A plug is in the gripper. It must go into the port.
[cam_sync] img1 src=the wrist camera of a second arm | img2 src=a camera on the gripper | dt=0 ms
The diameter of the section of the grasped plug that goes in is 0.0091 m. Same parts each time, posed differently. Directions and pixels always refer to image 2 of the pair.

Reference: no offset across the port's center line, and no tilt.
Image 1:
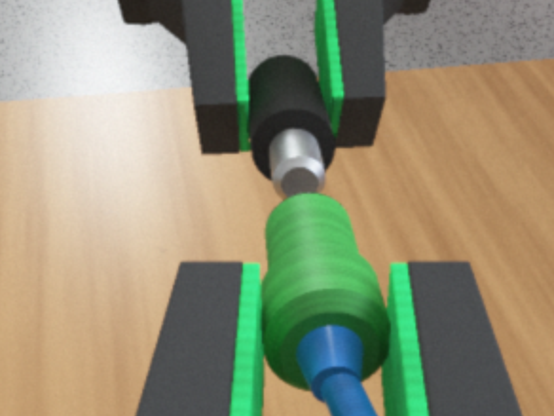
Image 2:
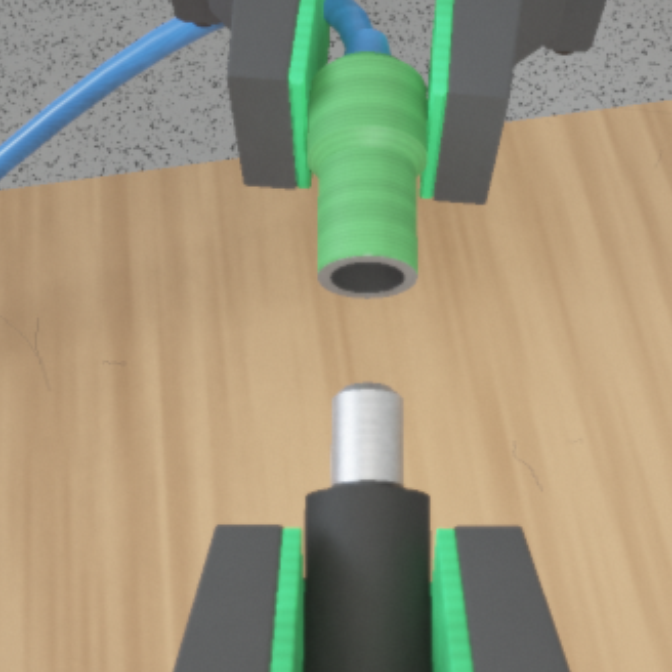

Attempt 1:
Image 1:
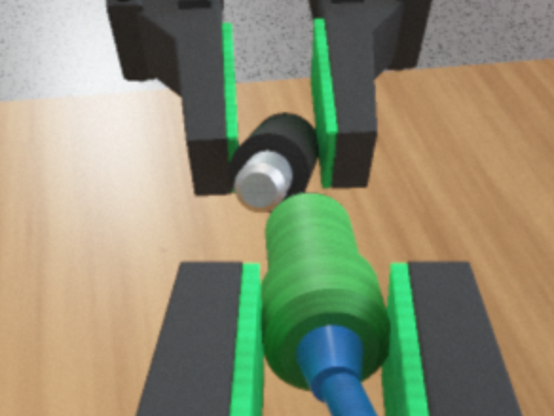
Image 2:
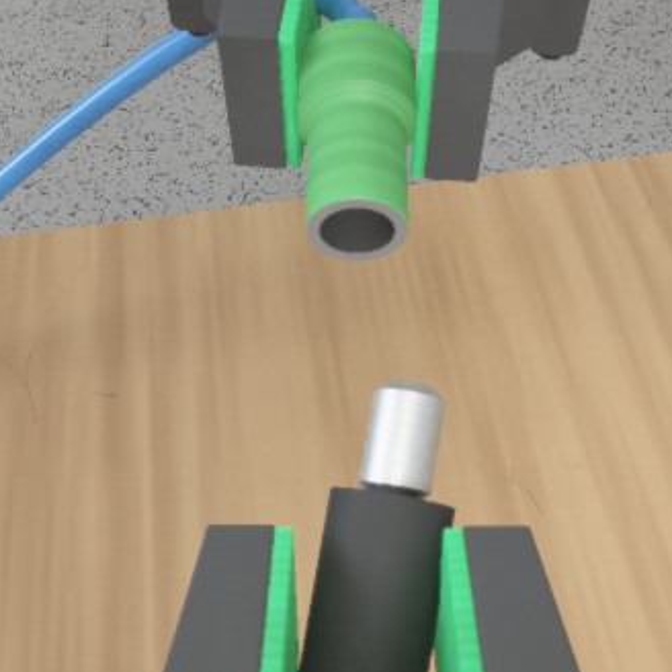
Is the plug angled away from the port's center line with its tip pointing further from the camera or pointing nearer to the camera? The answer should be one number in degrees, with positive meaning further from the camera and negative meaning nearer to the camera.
-14.9
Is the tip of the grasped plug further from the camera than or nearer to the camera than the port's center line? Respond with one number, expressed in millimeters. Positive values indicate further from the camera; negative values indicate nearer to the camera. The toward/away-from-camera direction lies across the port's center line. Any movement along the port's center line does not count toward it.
+3.7

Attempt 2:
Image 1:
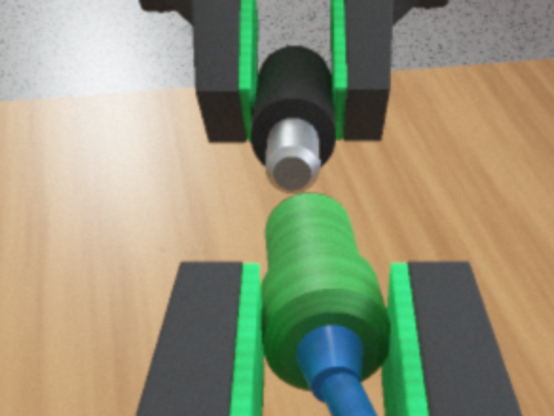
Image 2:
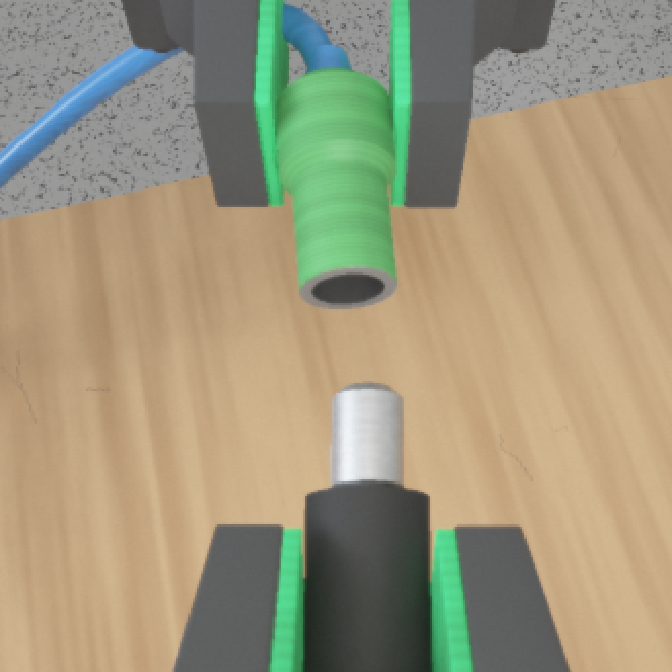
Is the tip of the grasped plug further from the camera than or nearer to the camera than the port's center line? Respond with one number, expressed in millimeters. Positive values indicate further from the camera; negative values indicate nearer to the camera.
-2.2

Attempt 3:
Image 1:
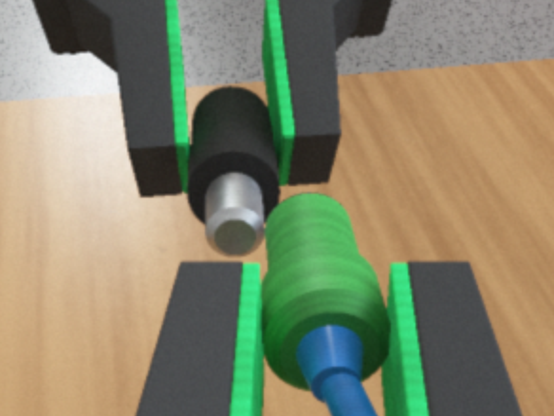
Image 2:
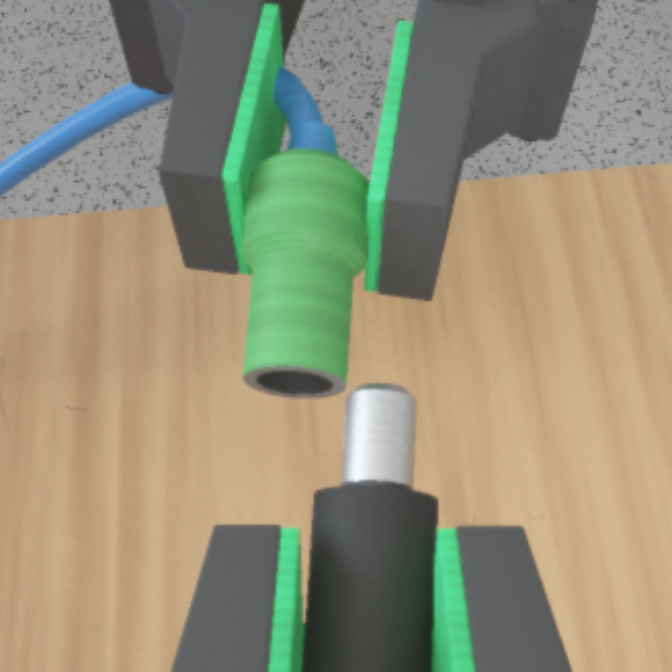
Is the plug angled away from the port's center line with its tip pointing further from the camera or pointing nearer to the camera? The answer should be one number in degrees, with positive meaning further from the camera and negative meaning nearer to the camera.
0.0
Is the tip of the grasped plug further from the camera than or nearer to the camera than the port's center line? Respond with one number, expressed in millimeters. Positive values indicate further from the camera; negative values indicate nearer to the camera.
+0.2

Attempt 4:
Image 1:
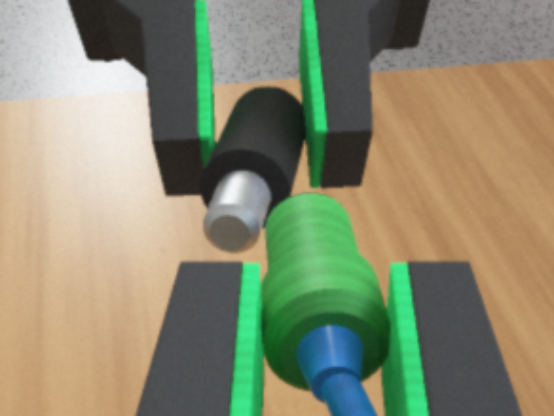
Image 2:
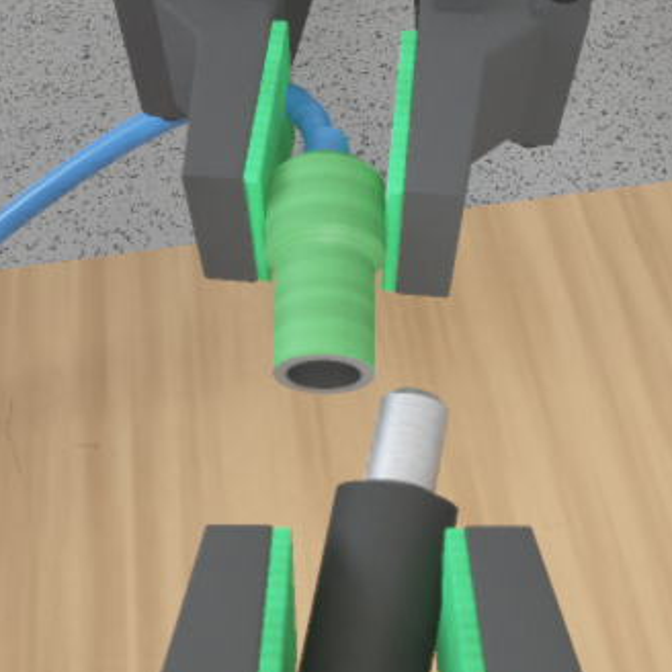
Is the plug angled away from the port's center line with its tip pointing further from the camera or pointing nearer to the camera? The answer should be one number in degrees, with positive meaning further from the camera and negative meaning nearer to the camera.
-0.2
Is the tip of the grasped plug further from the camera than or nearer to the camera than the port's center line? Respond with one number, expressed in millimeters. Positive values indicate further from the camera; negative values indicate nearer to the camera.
+1.5
